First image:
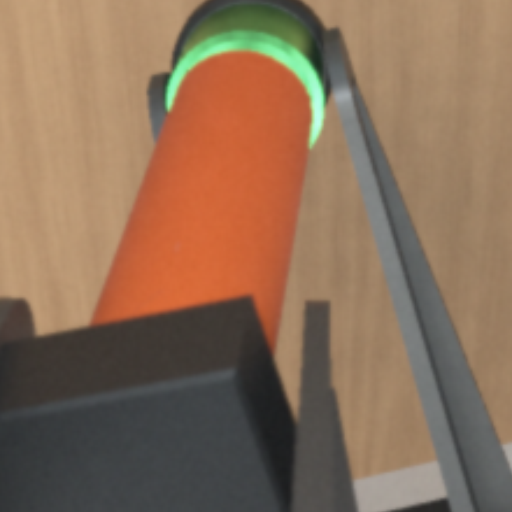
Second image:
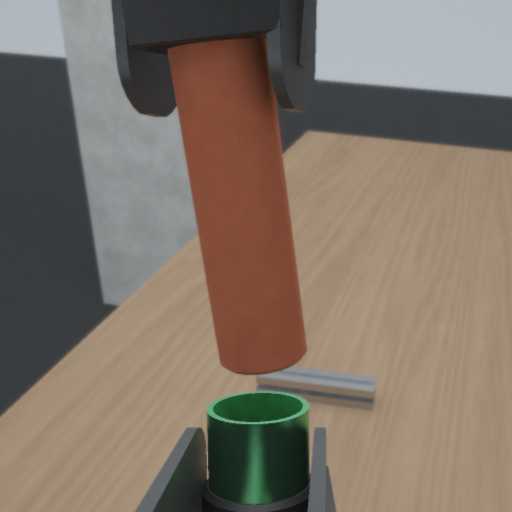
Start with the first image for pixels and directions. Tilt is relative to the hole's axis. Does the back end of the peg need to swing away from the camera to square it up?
No

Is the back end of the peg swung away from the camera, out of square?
Yes

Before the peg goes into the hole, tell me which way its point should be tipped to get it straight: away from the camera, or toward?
Away

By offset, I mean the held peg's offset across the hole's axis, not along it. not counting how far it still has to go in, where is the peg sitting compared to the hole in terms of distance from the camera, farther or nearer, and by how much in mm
nearer, 2.7 mm

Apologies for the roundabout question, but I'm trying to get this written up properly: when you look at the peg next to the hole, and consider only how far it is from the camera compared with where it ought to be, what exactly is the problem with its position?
It's too close to the camera
